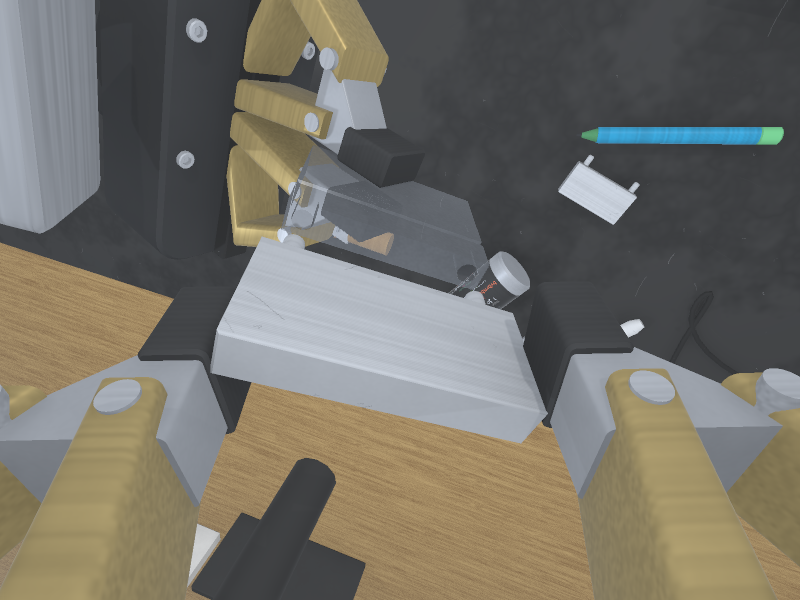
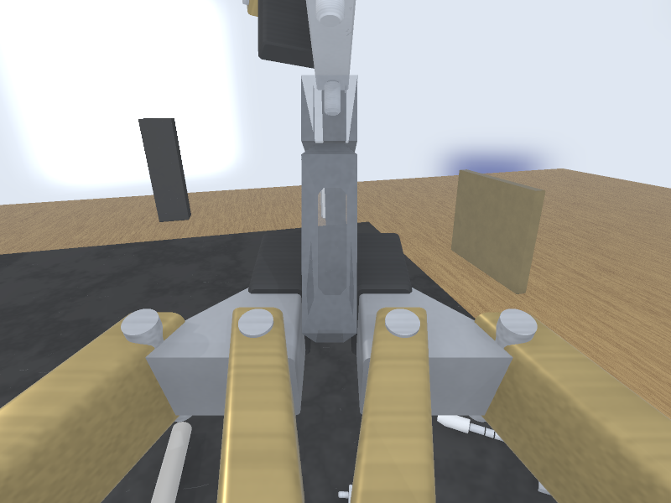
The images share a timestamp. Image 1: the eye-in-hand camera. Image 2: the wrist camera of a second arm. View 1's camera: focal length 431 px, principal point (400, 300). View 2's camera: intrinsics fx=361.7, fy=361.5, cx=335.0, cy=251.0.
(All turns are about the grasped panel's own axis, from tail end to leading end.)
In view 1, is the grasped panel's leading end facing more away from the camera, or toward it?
away
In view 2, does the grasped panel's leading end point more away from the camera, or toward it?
toward
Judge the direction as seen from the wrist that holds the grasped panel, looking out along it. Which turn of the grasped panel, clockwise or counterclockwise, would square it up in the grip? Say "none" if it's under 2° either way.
counterclockwise
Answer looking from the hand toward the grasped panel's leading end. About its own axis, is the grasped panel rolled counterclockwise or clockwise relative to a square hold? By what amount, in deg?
clockwise, 21.1°
